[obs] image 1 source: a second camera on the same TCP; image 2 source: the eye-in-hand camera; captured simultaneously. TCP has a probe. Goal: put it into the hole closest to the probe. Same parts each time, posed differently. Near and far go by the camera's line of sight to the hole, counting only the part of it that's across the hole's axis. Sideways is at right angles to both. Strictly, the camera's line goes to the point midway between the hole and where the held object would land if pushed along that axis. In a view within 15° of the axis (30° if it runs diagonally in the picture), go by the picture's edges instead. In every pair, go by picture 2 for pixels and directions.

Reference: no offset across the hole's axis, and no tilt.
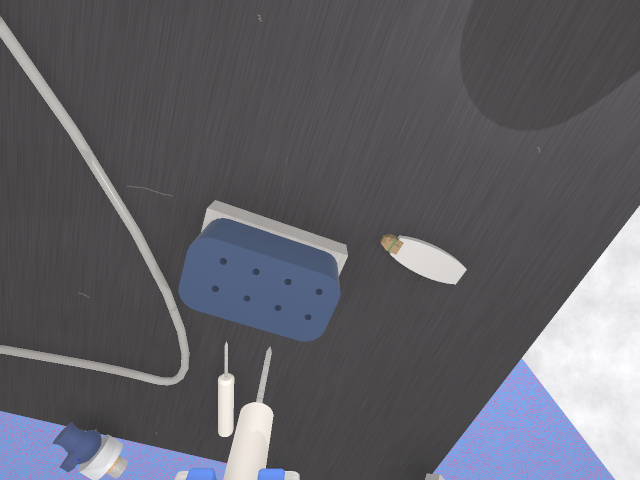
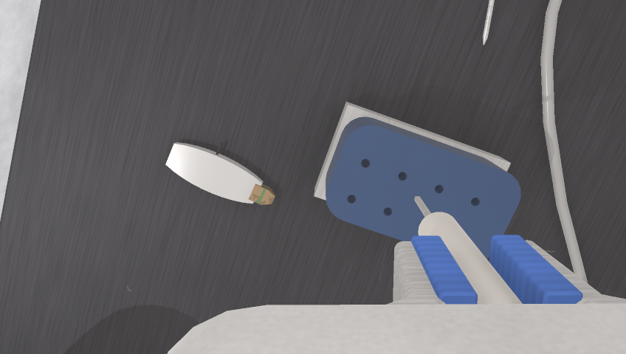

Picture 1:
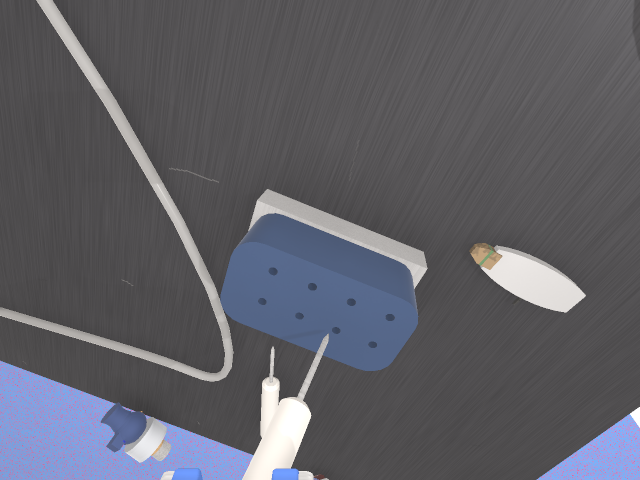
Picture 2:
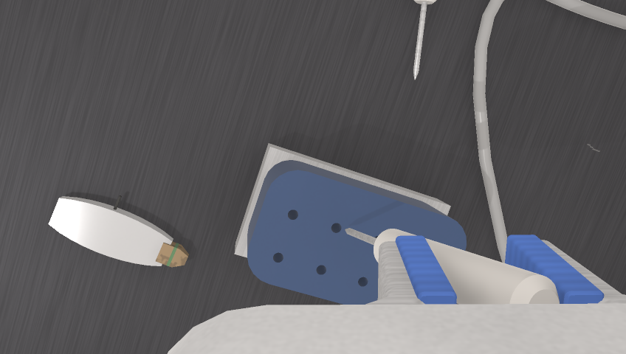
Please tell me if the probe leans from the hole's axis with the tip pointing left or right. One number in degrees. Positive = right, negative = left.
-11
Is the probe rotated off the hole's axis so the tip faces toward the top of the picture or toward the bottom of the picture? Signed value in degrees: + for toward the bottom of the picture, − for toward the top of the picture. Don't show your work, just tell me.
6
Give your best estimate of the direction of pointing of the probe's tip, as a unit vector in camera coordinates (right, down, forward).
[-0.32, -0.05, 0.94]

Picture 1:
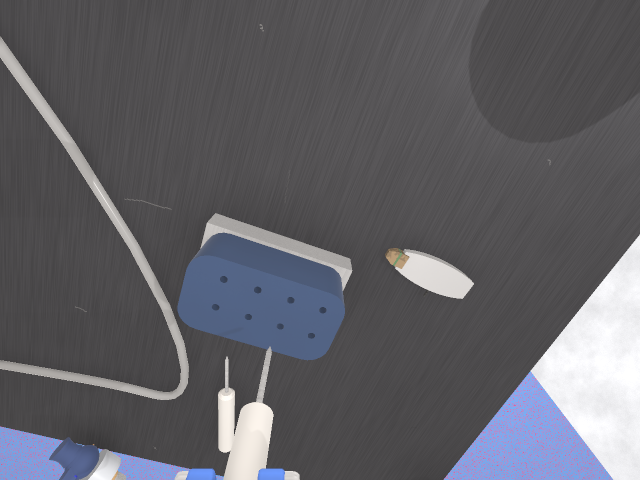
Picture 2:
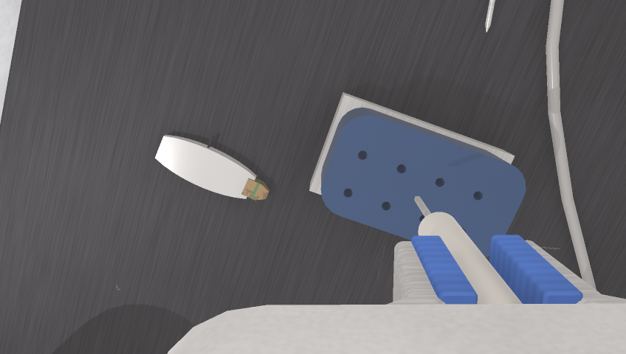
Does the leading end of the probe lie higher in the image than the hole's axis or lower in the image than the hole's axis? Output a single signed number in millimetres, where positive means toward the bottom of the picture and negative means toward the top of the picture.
5
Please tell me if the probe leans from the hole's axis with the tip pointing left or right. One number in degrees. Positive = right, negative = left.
0
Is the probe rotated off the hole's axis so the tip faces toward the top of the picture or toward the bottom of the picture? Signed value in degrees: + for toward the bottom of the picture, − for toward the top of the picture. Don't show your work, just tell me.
0
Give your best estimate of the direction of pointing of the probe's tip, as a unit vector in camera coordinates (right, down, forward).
[0.02, -0.25, 0.97]

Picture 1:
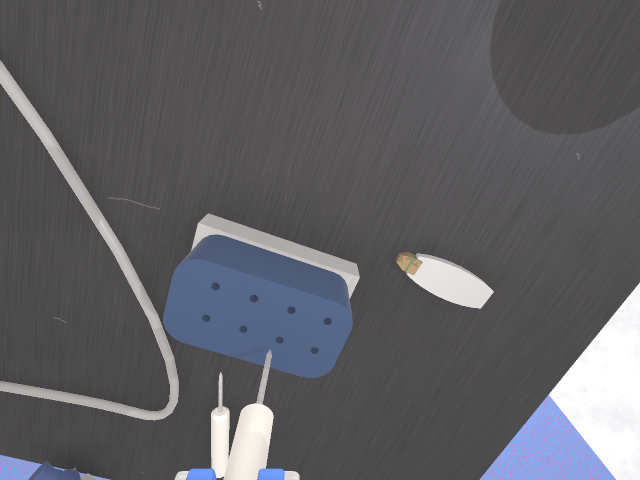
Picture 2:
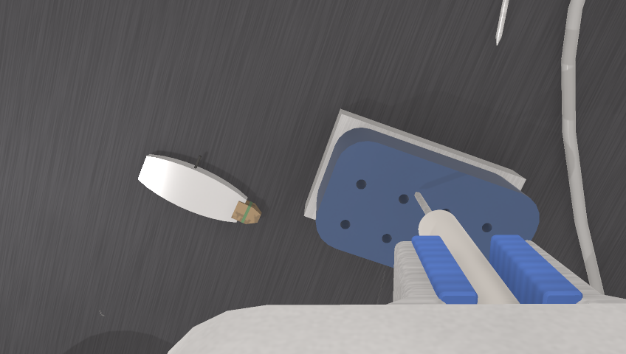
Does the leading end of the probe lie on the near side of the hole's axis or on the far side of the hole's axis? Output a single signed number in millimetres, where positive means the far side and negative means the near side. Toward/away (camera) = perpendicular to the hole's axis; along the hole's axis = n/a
-1
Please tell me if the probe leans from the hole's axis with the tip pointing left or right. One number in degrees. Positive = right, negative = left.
0
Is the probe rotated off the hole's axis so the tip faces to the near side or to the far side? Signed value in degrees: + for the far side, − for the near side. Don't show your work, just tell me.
0
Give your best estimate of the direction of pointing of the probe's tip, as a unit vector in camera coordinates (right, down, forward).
[0.02, -0.28, 0.96]

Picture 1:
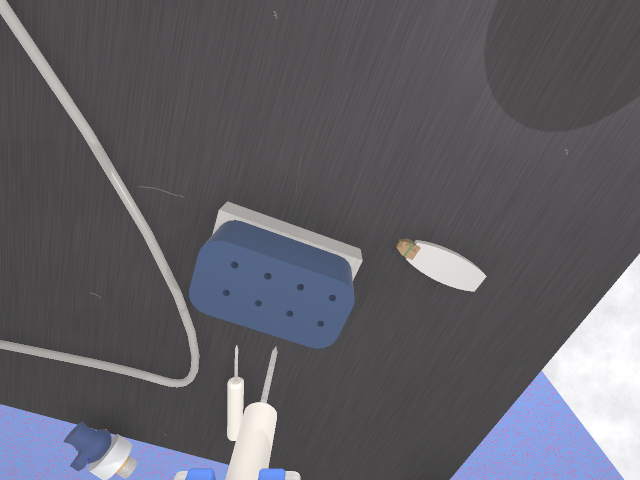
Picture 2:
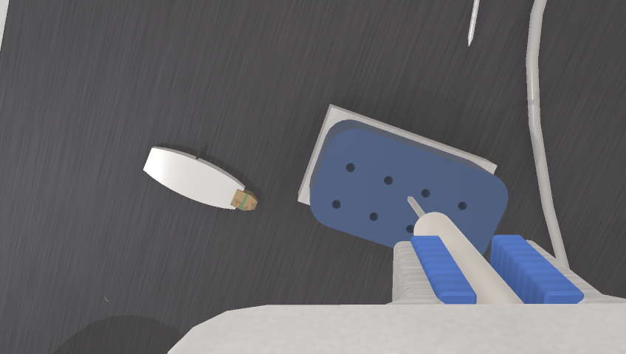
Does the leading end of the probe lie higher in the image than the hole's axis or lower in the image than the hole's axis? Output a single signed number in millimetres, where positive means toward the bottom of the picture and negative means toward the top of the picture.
0
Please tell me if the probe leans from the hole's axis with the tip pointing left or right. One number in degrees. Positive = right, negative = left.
0
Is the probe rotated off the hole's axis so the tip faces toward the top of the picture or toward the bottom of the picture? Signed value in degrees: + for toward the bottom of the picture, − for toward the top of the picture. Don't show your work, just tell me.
0
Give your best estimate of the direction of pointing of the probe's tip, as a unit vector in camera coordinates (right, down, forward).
[-0.01, -0.25, 0.97]
